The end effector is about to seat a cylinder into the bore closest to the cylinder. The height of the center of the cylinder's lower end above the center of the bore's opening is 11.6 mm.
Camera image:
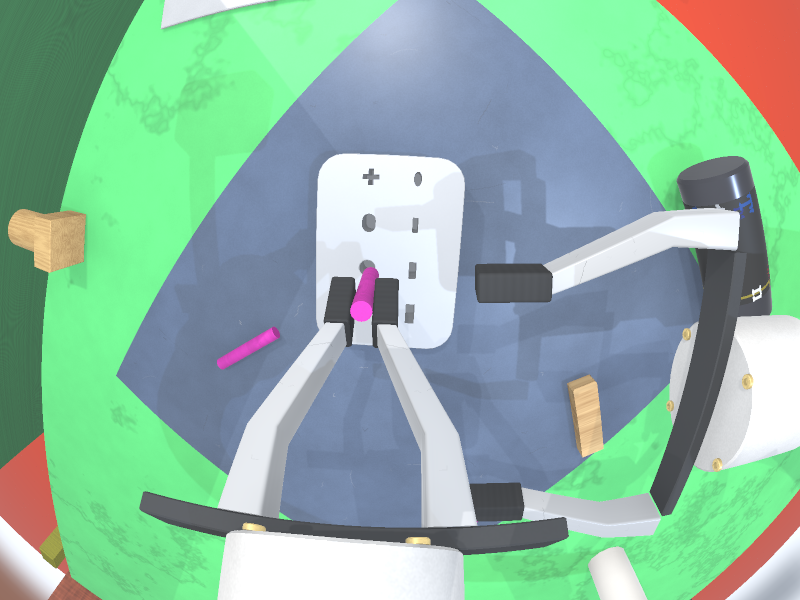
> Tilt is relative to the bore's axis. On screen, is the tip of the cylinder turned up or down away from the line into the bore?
up

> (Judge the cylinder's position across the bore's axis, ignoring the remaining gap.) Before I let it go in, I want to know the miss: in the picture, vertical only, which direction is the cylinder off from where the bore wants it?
Down

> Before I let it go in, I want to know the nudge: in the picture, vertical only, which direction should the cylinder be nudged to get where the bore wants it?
Up
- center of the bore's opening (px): (367, 268)
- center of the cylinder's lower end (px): (370, 275)
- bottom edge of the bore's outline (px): (367, 275)
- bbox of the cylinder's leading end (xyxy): [362, 267, 378, 282]
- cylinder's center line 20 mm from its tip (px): (367, 288)
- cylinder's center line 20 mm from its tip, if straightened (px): (365, 285)
